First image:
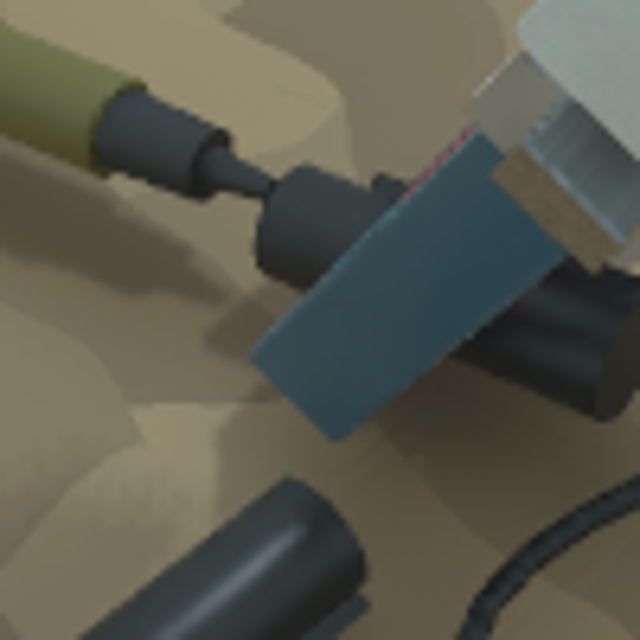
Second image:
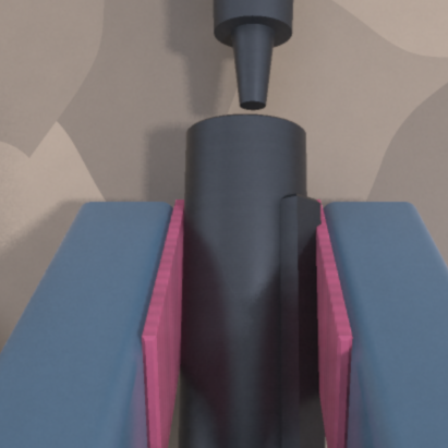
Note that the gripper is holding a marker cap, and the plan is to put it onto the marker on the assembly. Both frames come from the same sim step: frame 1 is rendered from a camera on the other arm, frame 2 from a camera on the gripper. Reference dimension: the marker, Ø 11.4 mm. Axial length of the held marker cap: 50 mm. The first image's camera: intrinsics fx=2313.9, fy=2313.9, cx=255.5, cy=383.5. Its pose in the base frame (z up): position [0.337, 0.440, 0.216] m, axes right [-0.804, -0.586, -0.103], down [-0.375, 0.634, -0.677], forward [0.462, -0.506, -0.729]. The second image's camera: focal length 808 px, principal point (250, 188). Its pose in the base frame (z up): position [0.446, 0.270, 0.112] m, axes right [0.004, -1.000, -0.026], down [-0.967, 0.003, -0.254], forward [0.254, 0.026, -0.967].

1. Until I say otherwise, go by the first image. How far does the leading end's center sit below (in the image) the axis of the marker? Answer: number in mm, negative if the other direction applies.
2.6
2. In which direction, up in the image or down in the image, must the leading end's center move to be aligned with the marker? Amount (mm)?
2.6 mm up
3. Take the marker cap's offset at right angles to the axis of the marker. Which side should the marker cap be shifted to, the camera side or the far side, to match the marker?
The camera side, 1.7 mm.
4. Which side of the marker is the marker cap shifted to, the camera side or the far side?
The far side, 1.7 mm.
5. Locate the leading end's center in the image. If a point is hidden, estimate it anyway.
(288, 220)
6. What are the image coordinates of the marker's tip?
(273, 192)
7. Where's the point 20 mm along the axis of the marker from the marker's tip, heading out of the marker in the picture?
(402, 246)
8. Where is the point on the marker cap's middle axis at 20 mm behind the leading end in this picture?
(418, 275)
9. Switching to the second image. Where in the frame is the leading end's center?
(246, 133)
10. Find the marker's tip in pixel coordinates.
(252, 105)
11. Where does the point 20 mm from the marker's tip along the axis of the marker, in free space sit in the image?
(252, 261)
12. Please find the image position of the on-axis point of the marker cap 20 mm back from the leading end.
(245, 287)
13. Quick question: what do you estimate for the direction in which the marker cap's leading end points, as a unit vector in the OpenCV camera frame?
[0.00, -0.97, 0.25]
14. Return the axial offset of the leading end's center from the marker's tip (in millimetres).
2.7
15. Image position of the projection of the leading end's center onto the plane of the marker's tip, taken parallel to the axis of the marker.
(246, 113)
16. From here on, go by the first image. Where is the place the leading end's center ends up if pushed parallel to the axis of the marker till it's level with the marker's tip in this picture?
(271, 213)
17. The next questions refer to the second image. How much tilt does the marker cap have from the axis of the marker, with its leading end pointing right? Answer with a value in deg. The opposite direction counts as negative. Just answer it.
0
